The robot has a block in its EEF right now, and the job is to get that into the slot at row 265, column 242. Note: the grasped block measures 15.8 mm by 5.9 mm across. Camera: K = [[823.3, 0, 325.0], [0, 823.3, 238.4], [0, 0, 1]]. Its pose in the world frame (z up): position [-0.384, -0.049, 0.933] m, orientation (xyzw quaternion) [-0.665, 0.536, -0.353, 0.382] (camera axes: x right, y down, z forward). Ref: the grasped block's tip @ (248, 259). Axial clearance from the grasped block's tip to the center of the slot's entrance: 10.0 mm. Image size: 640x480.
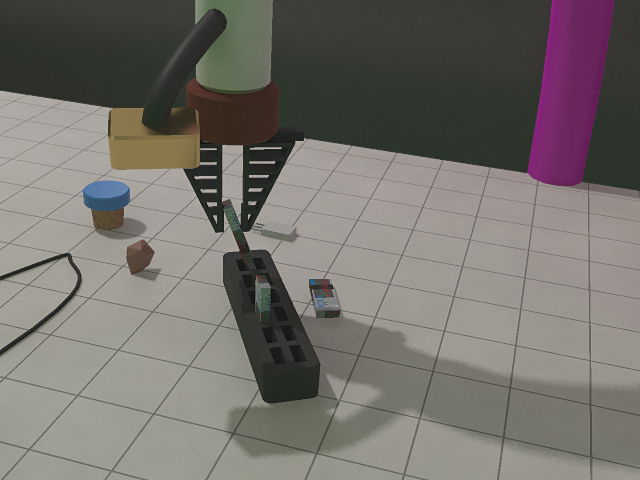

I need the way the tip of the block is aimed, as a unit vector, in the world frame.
[0.03, -0.36, -0.93]
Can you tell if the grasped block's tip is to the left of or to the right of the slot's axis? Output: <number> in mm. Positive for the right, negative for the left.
+4.1
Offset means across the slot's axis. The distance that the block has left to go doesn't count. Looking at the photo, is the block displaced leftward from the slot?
No
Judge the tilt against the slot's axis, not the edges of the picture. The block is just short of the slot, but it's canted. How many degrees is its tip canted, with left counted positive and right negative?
-21°
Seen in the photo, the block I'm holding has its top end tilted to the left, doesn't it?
Yes
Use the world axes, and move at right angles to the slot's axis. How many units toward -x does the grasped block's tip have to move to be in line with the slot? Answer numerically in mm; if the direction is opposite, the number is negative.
-8.3
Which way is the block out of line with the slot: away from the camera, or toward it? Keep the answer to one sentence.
It is out of line toward the camera.
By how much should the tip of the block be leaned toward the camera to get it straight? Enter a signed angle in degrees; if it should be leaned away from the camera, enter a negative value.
-4°
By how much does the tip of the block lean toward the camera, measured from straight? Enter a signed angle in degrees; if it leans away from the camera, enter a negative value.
4°
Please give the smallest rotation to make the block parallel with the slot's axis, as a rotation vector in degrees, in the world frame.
[21, 2, 0]
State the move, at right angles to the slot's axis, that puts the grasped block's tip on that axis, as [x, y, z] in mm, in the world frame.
[8.3, 6.4, 0.0]
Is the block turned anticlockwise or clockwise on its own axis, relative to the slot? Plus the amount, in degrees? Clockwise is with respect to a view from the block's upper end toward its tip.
5° clockwise
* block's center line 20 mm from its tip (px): (238, 233)
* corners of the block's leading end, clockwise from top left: (243, 256), (251, 253), (253, 262), (245, 265)
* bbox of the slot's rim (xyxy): [235, 258, 249, 271]
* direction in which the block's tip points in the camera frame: [0.30, 0.86, 0.41]
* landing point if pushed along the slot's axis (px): (248, 272)
